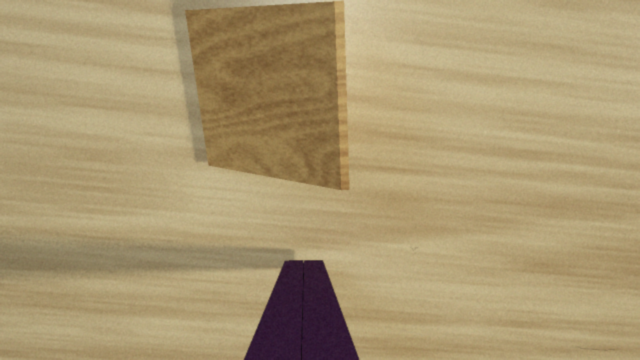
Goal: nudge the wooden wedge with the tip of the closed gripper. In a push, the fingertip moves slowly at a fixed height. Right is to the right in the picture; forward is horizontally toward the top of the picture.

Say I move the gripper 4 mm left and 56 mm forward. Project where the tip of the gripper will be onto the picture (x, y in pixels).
[286, 90]

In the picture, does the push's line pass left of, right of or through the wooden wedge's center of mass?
Through it

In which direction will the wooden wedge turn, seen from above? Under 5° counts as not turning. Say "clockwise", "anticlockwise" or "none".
none

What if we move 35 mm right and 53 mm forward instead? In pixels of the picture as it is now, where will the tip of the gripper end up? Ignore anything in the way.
[428, 101]

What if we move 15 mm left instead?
[256, 267]

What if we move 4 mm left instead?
[290, 267]
